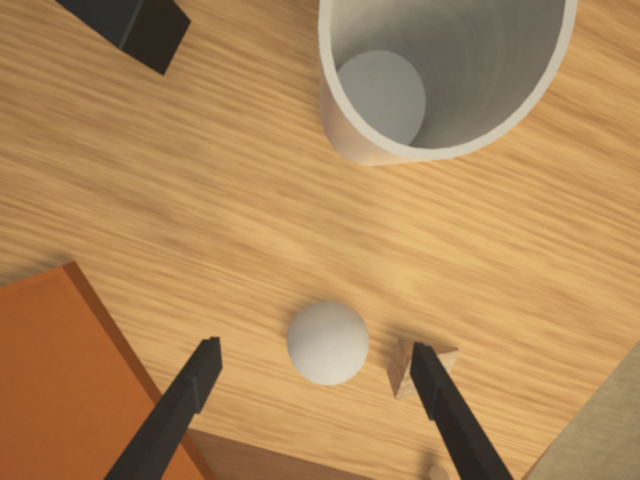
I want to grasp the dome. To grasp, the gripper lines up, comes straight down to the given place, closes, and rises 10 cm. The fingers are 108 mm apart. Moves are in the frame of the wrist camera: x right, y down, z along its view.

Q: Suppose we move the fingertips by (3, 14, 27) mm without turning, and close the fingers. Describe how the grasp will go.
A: It slips out as the fingers close.
